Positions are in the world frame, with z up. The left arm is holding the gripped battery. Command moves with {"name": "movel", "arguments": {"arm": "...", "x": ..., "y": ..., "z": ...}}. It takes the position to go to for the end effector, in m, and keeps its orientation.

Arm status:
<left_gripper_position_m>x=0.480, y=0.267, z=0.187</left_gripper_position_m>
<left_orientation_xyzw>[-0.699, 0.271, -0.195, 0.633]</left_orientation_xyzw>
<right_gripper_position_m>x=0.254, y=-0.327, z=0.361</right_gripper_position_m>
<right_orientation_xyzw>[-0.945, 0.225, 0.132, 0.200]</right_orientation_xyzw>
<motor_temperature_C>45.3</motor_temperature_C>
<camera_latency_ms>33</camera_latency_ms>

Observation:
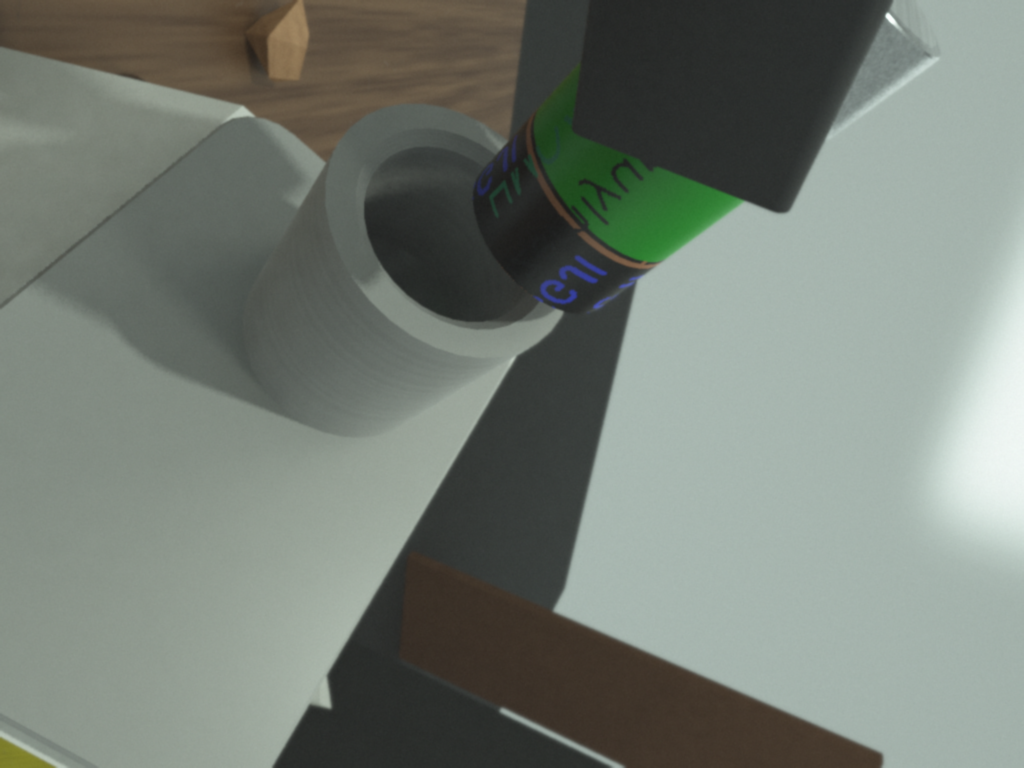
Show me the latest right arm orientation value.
[-0.945, 0.225, 0.132, 0.200]
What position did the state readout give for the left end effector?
x=0.480, y=0.267, z=0.187
